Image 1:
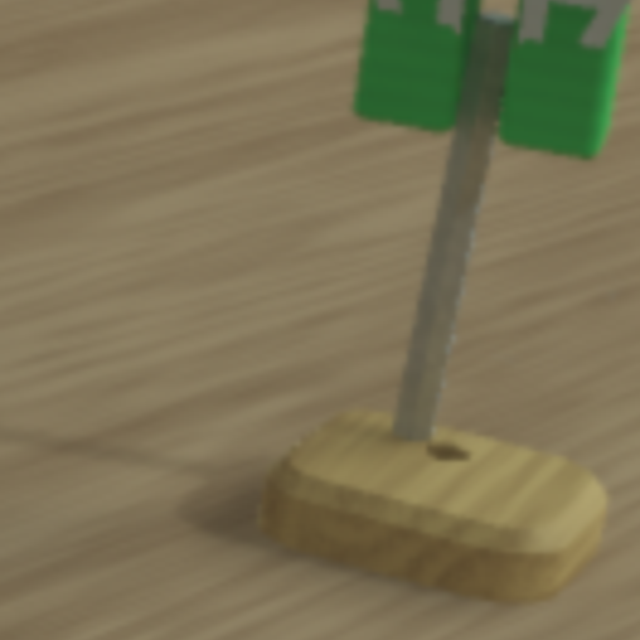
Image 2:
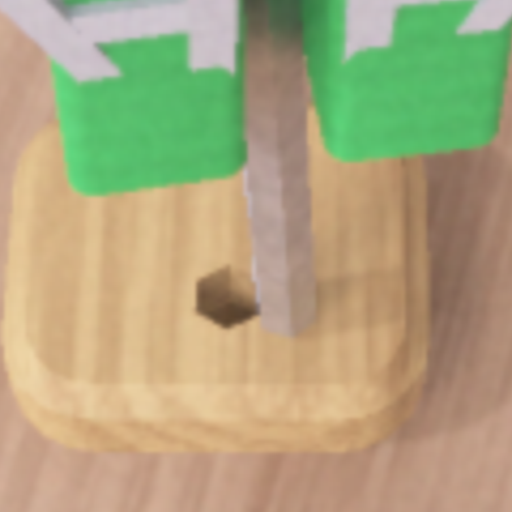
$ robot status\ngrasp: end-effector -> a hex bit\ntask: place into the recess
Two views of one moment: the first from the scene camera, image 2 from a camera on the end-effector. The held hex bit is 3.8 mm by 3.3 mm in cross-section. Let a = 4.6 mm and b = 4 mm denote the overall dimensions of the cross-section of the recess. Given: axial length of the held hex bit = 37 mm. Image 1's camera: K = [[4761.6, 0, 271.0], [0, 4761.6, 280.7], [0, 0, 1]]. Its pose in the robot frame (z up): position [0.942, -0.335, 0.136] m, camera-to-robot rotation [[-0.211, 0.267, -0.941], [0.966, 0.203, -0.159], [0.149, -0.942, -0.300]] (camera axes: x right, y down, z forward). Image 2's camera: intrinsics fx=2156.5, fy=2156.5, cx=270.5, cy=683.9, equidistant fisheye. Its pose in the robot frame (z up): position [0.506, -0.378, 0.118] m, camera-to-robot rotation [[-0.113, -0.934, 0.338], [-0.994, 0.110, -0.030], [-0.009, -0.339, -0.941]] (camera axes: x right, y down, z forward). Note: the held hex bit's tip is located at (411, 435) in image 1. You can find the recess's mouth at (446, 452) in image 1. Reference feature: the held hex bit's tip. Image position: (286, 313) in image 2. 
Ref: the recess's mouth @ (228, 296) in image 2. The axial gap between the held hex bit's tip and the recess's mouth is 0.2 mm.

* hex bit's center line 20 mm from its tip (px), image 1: (458, 210)
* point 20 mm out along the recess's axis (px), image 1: (485, 224)
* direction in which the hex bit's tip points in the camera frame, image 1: [-0.18, 0.94, 0.30]
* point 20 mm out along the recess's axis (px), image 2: (218, 104)
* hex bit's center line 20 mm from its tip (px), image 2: (272, 126)
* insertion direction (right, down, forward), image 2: [0.01, 0.34, 0.94]
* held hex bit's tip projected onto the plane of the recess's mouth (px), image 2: (287, 314)
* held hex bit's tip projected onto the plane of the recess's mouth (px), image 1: (411, 437)

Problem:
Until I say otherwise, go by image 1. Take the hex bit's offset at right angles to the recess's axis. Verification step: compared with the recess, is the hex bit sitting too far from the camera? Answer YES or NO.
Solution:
YES

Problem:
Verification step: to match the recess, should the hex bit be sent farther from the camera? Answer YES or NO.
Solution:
NO

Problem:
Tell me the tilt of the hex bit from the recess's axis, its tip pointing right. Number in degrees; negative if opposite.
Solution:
-2

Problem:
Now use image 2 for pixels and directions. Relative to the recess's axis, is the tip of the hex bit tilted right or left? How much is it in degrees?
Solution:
2° right

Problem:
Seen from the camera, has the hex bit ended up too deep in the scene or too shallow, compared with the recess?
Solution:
Too shallow
